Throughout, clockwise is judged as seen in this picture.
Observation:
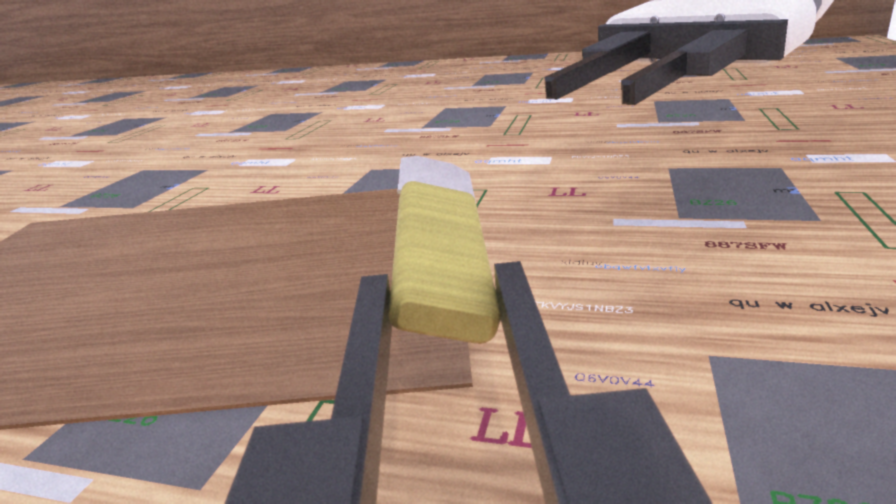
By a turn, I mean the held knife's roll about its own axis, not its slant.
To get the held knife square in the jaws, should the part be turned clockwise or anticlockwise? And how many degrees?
Anticlockwise, 18 degrees
